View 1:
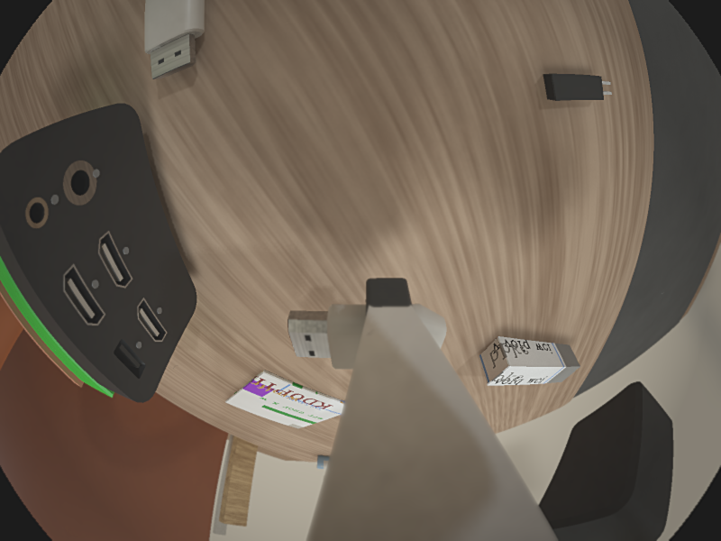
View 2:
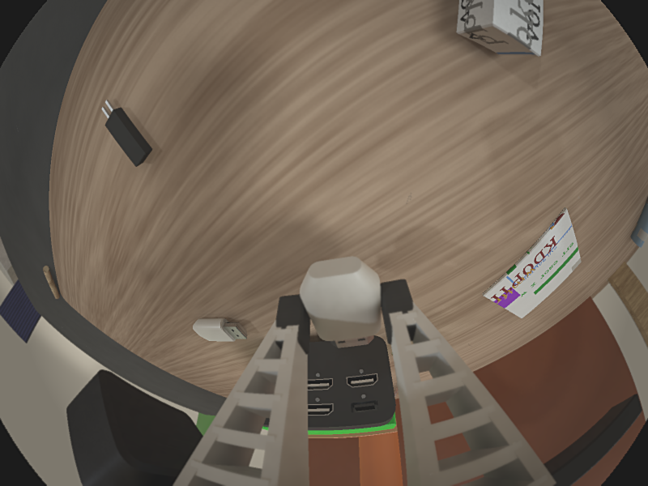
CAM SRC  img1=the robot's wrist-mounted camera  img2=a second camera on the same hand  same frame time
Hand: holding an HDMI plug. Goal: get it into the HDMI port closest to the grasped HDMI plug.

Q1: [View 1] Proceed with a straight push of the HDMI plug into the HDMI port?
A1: Yes. It's lined up and straight, so slide it straight in.
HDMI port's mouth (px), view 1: (151, 323)
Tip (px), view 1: (293, 337)
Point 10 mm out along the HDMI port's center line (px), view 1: (173, 326)
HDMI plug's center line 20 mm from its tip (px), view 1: (378, 338)
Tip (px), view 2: (352, 340)
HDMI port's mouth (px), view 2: (362, 380)
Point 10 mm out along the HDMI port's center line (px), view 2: (360, 374)
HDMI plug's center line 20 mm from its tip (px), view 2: (344, 306)
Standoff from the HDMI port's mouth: 47.1 mm
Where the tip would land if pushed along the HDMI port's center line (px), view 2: (362, 380)
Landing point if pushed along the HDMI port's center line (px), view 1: (151, 323)
